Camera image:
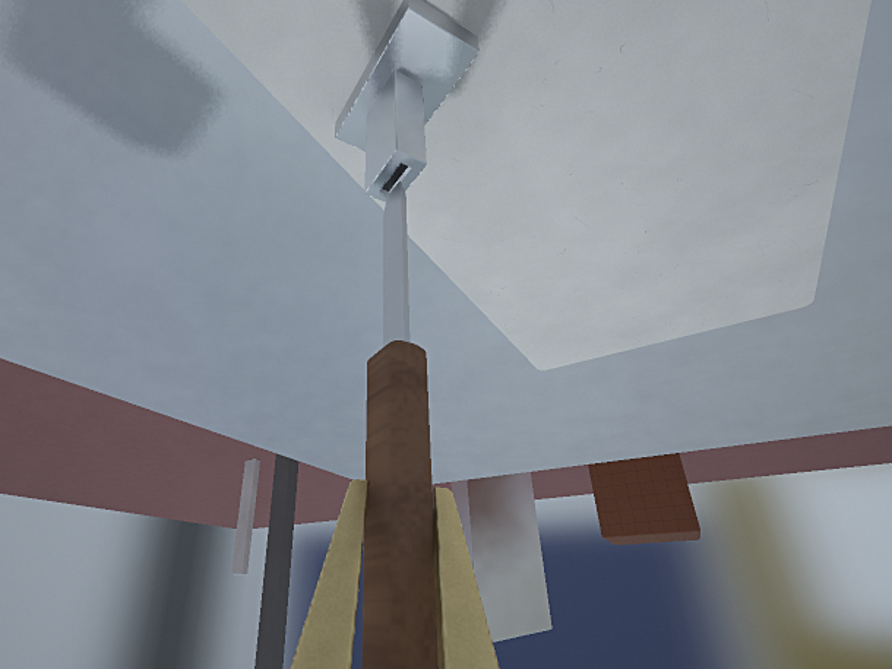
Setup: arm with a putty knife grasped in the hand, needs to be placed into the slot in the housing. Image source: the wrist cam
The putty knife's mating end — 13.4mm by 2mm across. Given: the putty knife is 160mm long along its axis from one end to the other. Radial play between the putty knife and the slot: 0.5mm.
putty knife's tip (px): (394, 189)
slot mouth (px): (394, 179)
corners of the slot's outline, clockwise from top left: (401, 165), (408, 168), (388, 193), (381, 190)
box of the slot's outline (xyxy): [381, 165, 408, 193]
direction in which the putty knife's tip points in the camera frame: [-0.01, -0.89, 0.46]
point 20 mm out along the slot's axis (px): (395, 220)
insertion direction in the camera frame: [-0.02, -0.89, 0.46]
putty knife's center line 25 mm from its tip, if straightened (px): (395, 241)
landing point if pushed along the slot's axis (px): (394, 186)

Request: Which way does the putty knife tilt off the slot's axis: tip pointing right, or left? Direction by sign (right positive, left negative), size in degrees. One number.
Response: 0

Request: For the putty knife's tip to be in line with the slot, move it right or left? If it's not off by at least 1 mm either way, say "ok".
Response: ok

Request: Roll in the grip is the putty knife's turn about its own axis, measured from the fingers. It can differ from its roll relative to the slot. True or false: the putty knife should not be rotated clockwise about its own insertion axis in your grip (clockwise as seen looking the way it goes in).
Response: True

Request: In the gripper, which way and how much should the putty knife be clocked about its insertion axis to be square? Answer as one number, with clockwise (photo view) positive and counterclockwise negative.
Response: -26°

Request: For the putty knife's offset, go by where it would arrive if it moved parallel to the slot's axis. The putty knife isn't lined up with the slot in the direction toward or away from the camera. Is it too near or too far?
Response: Too far

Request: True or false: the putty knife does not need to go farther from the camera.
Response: True

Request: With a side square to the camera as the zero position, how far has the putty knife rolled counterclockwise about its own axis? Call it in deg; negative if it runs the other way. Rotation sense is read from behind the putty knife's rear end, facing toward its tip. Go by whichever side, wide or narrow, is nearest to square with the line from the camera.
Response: -31
